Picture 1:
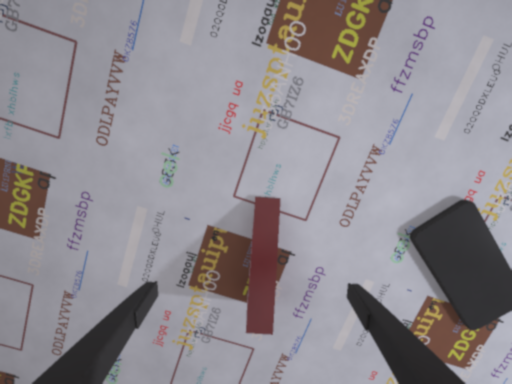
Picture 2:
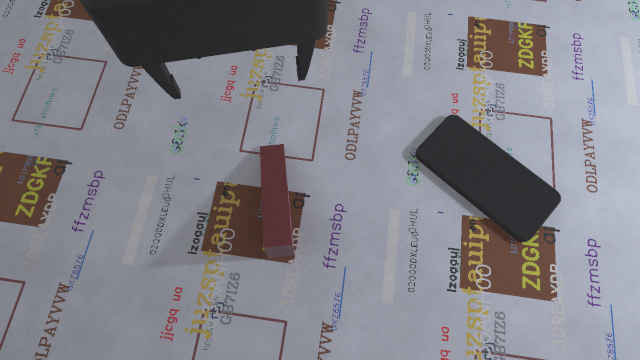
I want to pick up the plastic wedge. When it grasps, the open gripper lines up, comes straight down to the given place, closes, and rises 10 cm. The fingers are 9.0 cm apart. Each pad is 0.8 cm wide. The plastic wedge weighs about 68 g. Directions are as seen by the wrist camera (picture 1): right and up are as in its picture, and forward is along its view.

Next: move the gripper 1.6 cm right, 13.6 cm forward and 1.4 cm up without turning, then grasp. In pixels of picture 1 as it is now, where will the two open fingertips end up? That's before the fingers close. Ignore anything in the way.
(225, 223) and (314, 224)

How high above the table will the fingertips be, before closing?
0.3 cm

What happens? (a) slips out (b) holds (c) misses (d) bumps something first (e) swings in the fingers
b
